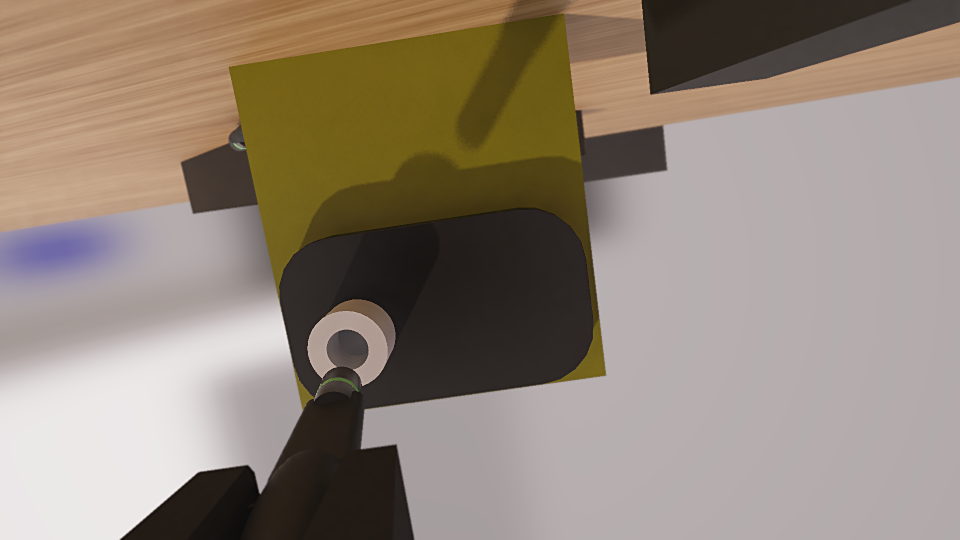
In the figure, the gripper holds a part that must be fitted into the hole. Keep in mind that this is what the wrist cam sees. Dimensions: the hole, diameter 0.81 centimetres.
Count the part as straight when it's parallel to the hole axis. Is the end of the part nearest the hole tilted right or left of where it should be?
left
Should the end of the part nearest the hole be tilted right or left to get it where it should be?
right
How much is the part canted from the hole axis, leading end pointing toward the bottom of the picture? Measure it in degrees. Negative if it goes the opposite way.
0
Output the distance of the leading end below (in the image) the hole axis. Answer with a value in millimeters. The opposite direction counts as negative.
4
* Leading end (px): [341, 384]
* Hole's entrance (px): [347, 349]
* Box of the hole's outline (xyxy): [326, 329, 368, 370]
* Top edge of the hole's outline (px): [346, 329]
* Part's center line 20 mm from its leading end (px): [326, 436]
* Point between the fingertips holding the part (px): [313, 514]
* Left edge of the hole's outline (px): [326, 349]
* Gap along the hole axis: 8 mm
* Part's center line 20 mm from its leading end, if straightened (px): [307, 436]
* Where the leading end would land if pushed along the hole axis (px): [352, 369]
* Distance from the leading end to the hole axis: 4 mm
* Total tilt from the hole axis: 8°
